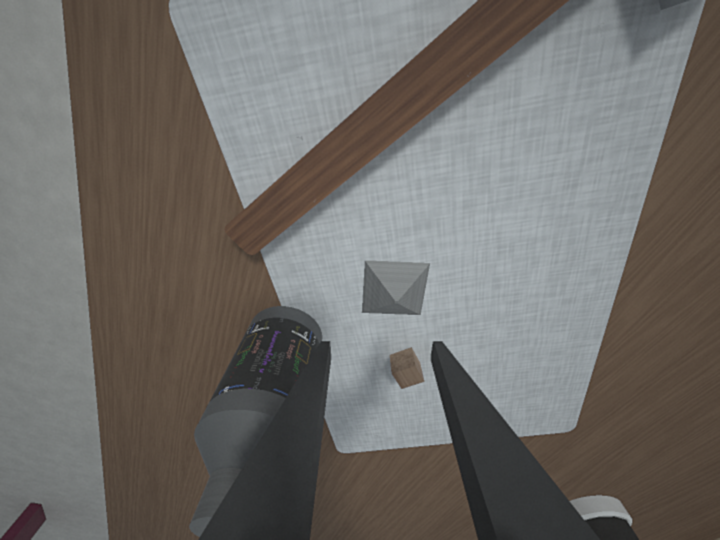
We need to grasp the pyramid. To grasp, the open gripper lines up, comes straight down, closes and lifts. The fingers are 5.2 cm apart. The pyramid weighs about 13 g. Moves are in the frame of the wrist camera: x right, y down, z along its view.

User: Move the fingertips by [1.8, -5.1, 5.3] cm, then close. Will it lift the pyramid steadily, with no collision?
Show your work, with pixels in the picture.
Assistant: Open fingertips: [364, 255] and [438, 255]
Their height above the table: 0.8 cm
Way in: clear.
Between the pads: nothing. They close 1.3 cm to the side of it.
Answer: No.

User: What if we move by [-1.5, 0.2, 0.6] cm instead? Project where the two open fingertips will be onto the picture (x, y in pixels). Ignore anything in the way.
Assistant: [304, 348] and [400, 349]

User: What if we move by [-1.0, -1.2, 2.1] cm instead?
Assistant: [317, 318] and [405, 318]

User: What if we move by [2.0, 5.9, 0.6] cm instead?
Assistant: [368, 455] and [465, 456]

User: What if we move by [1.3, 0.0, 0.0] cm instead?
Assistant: [355, 348] and [456, 349]
